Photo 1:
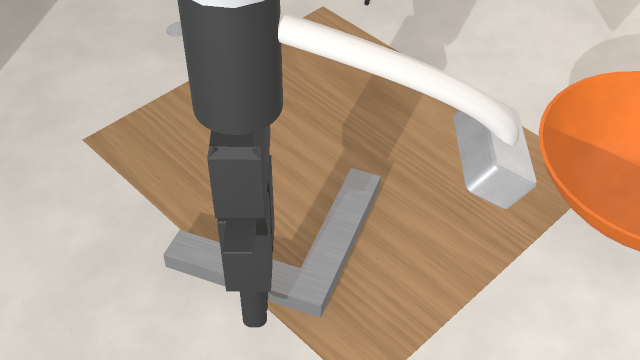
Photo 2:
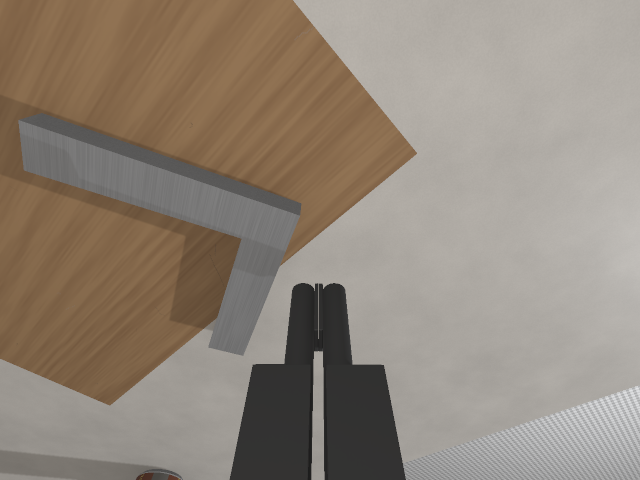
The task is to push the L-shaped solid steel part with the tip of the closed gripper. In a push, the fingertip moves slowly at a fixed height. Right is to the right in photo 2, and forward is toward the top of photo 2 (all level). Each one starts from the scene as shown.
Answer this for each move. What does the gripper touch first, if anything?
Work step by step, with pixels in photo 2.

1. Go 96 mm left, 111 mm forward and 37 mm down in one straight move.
Path of the gripper's tip: (318, 293) to (116, 63)
Height above the table: 26 mm to -11 mm
After 49 mm, a finger hits the L-shaped solid steel part at (287, 224).
Answer: The L-shaped solid steel part

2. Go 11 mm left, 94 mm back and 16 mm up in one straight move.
Path of the gripper's tip: (318, 293) to (303, 414)
Height above the table: 26 mm to 43 mm
Nothing is in the way.
Answer: Nothing

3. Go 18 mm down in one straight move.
Path of the gripper's tip: (318, 293) to (318, 273)
Height above the table: 26 mm to 8 mm
Nothing is in the way.
Answer: Nothing
